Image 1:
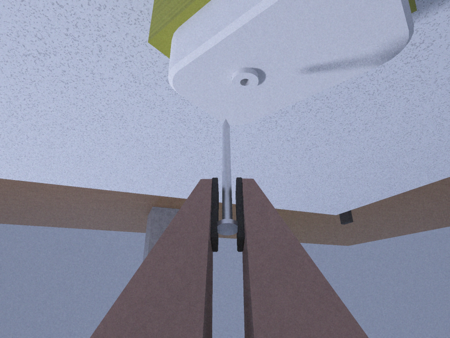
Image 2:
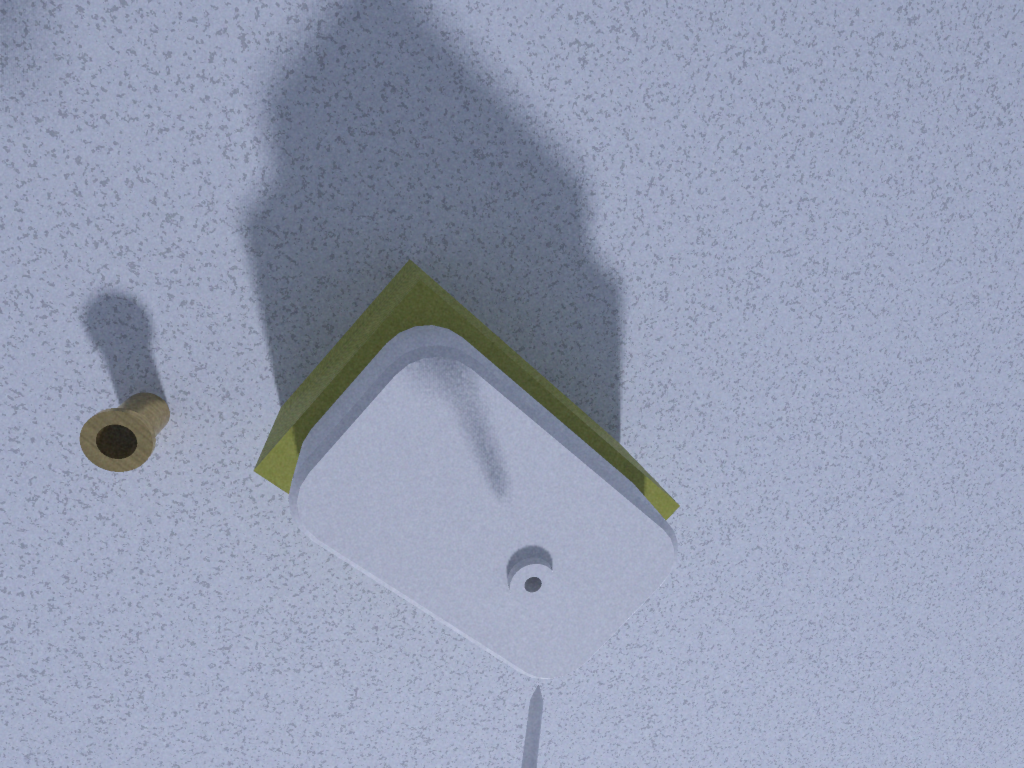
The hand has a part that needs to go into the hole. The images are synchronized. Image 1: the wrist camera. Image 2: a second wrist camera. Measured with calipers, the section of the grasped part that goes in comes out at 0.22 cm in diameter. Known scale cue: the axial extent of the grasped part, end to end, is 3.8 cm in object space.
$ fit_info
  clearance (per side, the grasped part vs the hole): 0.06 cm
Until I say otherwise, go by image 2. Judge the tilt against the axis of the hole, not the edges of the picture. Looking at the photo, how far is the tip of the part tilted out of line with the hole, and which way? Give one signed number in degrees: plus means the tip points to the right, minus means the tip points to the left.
19°
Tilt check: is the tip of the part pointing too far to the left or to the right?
right
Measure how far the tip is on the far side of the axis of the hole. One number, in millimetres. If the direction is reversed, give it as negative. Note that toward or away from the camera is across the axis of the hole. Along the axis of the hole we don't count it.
5.9
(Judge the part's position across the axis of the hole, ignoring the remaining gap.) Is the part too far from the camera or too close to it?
Too far from the camera, by 5.9 mm.
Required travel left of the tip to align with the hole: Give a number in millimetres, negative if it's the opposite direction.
-5.2
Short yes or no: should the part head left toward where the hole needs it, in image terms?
No
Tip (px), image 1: (225, 119)
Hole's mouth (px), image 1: (245, 82)
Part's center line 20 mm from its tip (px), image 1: (226, 167)
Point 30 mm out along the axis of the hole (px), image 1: (248, 162)
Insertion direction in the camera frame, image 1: [0.00, -0.91, 0.40]
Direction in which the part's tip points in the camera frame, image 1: [-0.01, -0.73, 0.69]
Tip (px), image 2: (538, 685)
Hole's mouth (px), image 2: (533, 584)
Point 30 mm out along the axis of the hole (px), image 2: (581, 704)
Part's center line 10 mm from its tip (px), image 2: (532, 736)
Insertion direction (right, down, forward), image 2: [-0.20, -0.29, 0.94]
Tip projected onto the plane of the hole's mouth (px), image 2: (516, 618)
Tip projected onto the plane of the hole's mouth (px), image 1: (225, 73)
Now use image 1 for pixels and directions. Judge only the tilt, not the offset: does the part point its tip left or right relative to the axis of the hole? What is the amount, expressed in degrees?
1° left
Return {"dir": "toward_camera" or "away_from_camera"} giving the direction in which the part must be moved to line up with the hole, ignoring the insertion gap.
{"dir": "away_from_camera"}
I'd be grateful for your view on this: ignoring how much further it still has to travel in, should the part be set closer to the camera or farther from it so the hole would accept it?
farther
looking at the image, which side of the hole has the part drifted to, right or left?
left
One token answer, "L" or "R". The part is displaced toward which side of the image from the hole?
L
